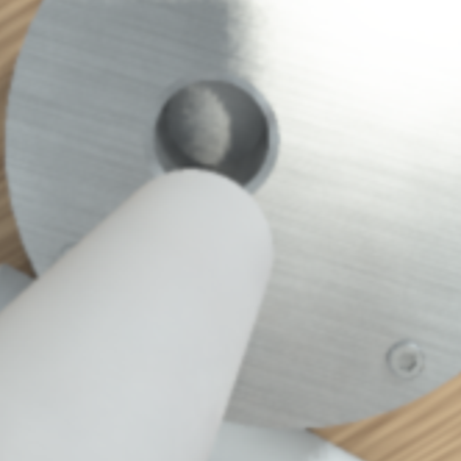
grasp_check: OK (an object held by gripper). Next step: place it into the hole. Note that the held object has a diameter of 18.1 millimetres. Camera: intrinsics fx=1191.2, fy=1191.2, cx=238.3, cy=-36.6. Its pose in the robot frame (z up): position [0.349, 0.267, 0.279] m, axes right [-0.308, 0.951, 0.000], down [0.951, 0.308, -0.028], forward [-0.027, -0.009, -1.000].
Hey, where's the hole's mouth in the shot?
(211, 139)
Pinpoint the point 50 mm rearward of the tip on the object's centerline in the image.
(89, 406)
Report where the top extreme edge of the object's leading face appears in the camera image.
(193, 176)
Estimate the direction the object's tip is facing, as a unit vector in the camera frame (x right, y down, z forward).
[0.11, 0.02, 0.99]
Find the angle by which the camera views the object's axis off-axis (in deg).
14.9°
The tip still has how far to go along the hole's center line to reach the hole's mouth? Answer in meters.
Unclear when looking along the axis: about 0.0820 to 0.1050 m. A side view would settle it.
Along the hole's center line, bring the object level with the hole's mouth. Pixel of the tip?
(211, 147)
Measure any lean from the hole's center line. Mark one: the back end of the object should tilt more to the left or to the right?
right
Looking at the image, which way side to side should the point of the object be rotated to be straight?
Left
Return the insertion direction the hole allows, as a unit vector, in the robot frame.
[0.00, 0.00, -1.00]
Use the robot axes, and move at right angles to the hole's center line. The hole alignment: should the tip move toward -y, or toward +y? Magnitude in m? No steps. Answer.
-y, 0.0005 m
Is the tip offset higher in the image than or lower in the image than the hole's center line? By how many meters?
Lower, 0.0015 m
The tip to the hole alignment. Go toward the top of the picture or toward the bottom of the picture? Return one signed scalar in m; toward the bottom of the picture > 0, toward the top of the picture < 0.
-0.0015
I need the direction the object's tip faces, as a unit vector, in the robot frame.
[-0.04, 0.10, -0.99]
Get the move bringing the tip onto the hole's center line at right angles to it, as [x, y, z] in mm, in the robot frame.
[-1.4, -0.5, 0.0]
